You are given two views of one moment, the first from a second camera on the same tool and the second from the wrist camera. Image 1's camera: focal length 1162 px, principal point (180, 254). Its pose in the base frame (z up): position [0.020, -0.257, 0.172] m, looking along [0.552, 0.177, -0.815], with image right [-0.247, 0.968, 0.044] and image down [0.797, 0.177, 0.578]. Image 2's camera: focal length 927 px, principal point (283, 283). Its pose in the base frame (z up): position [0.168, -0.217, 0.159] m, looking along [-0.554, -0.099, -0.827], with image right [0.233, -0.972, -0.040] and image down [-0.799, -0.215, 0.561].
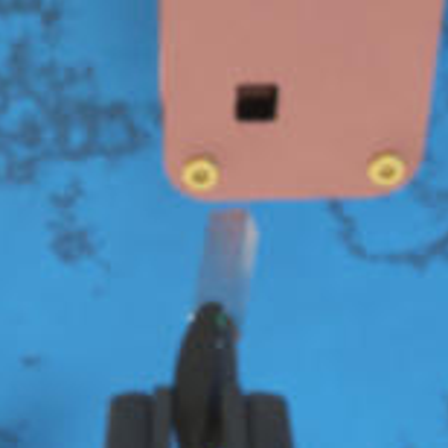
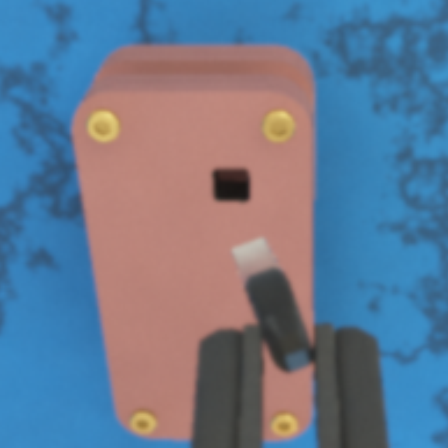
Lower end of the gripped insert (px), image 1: (233, 221)
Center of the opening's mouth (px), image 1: (256, 103)
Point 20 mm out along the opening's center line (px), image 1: (271, 174)
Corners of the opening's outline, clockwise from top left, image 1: (237, 85), (278, 84), (276, 120), (235, 121)
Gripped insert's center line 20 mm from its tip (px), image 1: (212, 351)
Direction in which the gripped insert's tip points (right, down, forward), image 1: [0.15, -0.78, 0.61]
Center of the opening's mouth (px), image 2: (231, 185)
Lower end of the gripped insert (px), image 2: (253, 259)
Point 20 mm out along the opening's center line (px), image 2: (219, 248)
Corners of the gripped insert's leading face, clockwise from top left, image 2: (229, 249), (264, 236), (276, 269), (241, 282)
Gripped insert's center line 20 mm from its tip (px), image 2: (273, 304)
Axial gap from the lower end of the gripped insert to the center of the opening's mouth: 2.69 cm
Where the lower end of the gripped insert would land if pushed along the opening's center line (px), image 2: (263, 171)
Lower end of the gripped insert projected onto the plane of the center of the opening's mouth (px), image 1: (218, 119)
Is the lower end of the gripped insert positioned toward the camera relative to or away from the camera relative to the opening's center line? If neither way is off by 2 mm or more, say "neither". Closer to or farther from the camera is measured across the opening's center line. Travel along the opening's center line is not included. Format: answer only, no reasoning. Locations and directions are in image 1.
neither
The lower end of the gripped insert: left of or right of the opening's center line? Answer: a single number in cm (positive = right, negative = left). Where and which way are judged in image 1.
-0.59
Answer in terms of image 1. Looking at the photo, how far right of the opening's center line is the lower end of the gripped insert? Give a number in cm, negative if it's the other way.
-0.59
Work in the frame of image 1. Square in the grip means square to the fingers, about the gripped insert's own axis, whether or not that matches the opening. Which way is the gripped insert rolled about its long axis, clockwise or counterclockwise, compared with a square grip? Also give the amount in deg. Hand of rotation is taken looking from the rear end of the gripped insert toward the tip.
Counterclockwise, 18°
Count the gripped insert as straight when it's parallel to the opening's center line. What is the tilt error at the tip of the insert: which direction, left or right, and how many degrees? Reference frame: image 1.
Right, 14°
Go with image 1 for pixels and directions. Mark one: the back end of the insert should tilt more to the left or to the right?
right
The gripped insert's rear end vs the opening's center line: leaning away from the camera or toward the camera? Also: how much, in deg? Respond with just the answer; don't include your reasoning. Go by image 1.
Away, 14°
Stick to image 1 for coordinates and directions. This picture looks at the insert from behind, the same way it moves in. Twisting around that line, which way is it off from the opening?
Counterclockwise.
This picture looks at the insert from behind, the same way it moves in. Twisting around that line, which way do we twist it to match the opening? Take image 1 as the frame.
Clockwise.
